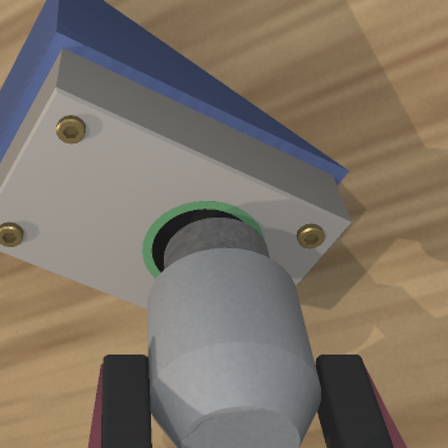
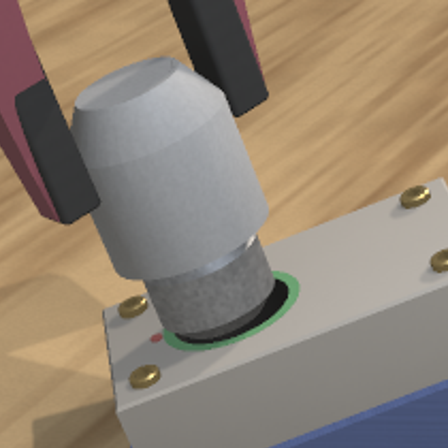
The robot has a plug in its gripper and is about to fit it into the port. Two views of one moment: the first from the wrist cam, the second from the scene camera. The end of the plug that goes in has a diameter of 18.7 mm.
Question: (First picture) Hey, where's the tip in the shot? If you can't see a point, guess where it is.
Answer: (214, 246)
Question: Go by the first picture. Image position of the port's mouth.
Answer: (203, 249)
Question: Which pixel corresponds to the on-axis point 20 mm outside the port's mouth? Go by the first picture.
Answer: (214, 332)
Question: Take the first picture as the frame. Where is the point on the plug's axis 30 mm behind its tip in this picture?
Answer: (232, 384)
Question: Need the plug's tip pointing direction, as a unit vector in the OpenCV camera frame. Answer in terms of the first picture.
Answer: [0.02, -0.53, 0.85]
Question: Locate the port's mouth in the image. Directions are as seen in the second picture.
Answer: (231, 310)
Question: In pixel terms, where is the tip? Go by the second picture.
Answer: (224, 316)
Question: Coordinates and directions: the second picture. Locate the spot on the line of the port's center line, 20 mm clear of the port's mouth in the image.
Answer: (184, 198)
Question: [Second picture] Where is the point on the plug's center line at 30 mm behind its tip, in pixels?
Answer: (151, 142)
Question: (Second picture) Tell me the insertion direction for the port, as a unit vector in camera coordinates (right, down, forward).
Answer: [0.35, 0.79, 0.50]
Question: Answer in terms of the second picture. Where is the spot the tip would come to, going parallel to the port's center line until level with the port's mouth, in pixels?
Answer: (224, 318)
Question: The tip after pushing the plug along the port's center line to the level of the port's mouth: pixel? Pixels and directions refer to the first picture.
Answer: (214, 245)
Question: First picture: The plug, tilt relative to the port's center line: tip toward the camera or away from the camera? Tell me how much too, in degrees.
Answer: Toward, 1°
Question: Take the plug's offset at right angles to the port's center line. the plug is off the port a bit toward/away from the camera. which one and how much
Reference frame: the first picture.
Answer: toward, 1 mm
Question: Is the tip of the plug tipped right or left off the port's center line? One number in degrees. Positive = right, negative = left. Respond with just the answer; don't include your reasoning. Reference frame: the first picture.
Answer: 1
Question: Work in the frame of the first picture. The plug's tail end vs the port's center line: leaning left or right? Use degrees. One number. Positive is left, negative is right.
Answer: 1
